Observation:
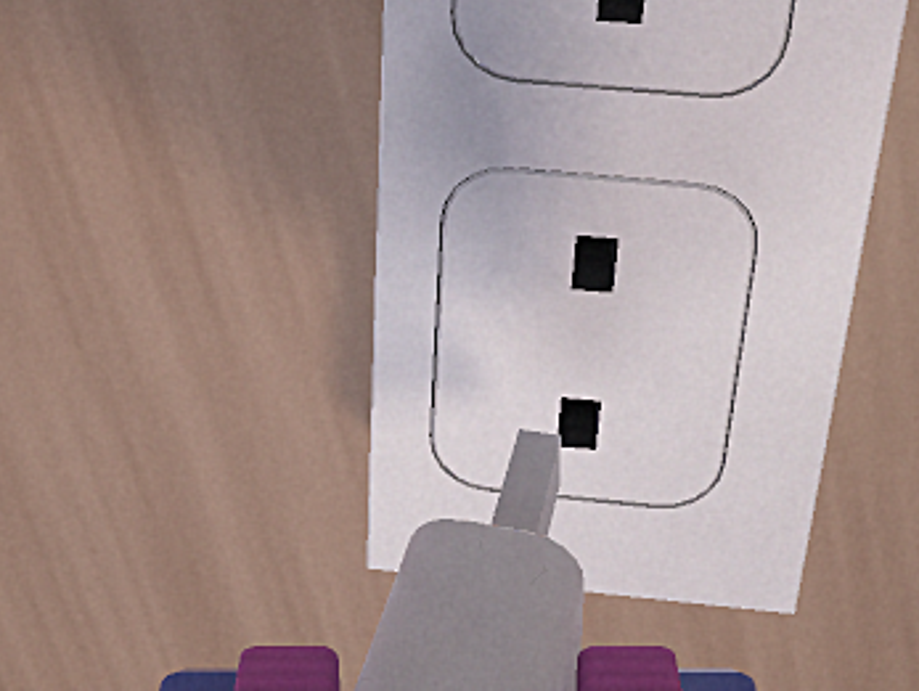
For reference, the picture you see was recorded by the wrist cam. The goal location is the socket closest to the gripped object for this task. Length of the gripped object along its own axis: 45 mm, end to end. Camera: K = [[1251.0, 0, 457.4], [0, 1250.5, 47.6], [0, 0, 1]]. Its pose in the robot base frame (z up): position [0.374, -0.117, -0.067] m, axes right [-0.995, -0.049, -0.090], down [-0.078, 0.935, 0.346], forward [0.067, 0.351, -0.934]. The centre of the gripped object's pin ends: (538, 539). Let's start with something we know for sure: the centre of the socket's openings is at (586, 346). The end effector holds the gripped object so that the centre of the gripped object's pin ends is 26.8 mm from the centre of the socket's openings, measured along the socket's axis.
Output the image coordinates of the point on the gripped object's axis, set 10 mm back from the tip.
(518, 621)
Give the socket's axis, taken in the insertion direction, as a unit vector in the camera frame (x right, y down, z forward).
[0.09, -0.35, 0.93]
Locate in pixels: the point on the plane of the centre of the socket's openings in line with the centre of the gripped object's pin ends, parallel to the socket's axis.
(545, 379)
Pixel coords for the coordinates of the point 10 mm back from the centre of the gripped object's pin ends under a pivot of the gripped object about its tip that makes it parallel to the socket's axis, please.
(535, 617)
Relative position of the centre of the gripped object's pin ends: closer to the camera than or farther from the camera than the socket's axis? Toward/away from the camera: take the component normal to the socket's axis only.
farther
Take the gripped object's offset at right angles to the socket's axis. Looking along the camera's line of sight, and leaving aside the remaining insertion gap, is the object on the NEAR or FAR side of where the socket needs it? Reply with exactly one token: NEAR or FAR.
FAR
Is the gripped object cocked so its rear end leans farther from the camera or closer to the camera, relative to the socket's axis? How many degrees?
5° farther
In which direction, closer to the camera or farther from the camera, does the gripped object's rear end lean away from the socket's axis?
farther
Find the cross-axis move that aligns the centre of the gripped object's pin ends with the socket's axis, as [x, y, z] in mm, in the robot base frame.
[-4.4, -5.2, 0.0]
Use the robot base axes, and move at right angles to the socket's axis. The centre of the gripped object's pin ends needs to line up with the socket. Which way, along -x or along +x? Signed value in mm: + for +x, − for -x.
-4.4
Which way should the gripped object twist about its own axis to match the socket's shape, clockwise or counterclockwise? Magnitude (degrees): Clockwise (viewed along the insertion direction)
3° clockwise
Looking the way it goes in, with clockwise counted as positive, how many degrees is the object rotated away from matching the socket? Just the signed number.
-3
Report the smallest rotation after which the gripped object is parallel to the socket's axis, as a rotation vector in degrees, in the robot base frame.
[5, -9, 0]
